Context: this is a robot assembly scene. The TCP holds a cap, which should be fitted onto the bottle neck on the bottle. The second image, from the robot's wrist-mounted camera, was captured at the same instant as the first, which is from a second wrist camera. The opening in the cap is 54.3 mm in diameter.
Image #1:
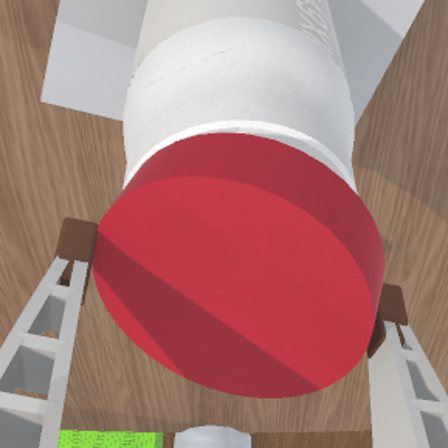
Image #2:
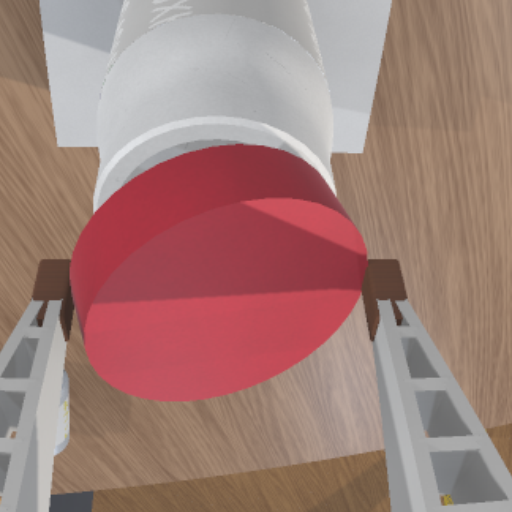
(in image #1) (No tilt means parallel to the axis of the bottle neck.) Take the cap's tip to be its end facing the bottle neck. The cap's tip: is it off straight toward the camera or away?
Away, by 7°.
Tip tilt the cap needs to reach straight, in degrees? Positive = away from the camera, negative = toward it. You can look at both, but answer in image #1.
-7°
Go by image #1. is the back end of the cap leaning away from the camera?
no
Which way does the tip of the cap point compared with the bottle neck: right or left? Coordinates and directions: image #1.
Right
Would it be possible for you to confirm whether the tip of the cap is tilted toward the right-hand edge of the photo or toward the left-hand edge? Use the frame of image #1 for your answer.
It is tilted toward the right-hand edge.
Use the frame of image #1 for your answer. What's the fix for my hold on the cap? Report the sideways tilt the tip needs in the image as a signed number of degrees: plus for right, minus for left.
-17°
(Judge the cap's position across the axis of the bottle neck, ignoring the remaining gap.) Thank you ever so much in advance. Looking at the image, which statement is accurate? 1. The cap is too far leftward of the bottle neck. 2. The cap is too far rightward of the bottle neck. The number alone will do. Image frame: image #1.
2
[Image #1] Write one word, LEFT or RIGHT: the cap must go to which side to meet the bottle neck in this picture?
LEFT
